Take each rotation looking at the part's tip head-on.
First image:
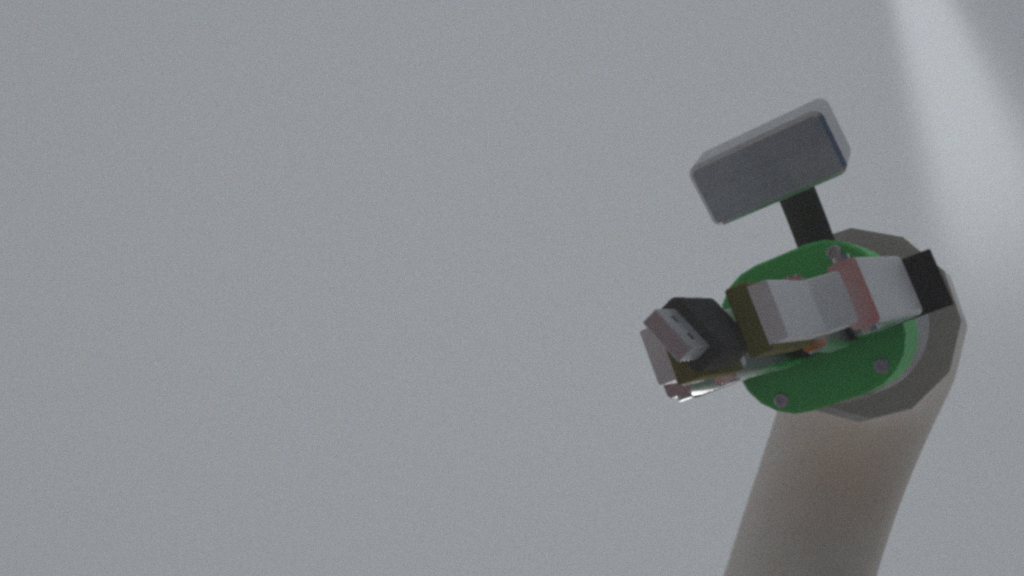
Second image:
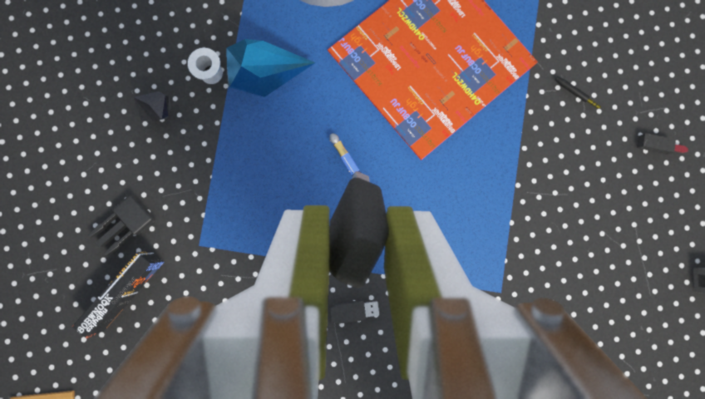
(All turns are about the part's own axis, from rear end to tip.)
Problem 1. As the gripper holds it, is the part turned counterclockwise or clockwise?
Counterclockwise
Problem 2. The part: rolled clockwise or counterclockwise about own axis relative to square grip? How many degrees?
23° counterclockwise
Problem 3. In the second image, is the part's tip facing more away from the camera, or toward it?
Away
